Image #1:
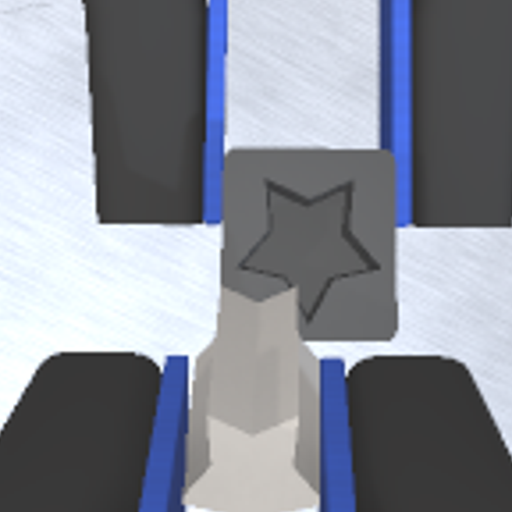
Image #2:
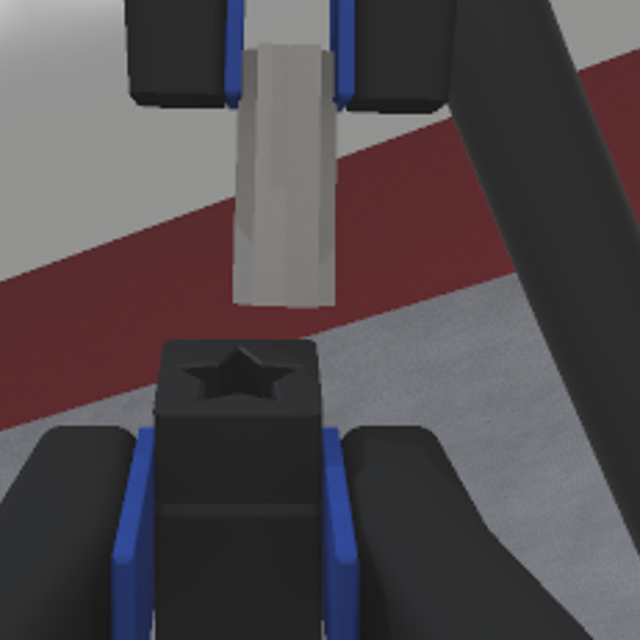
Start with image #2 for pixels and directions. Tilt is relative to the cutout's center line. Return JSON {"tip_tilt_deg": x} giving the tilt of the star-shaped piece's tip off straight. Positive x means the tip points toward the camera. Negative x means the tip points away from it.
{"tip_tilt_deg": 20}

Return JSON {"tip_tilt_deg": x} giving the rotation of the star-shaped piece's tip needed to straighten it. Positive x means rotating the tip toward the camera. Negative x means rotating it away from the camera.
{"tip_tilt_deg": -20}

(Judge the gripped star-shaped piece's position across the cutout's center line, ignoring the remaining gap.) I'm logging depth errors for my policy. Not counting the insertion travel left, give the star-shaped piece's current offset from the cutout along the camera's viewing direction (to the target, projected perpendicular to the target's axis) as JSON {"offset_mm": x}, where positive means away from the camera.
{"offset_mm": 8.0}

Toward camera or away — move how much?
8.0 mm toward the camera.

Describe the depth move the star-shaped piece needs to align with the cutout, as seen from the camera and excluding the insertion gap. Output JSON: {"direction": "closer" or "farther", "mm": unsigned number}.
{"direction": "closer", "mm": 8.0}

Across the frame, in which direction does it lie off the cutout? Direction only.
right

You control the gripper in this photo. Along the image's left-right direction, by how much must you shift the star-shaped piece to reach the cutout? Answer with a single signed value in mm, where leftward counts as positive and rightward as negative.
+4.5 mm

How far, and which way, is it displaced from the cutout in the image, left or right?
4.5 mm right
